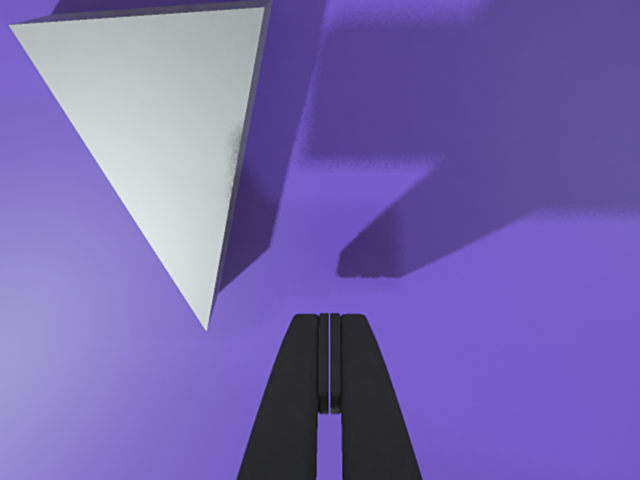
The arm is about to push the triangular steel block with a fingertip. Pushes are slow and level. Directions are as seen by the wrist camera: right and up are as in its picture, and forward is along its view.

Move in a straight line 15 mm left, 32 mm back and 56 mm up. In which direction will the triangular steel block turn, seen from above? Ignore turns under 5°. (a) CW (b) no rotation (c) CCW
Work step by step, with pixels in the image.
The push goes from (329, 322) to (241, 2).
In the image, it goes mostly up.
The center of mass is at (174, 133). Projected to the push's height, it's at (170, 138).
The push's line passes right of the center of mass.
Pushing up, right of the center of mass, turns it counterclockwise.
Answer: c
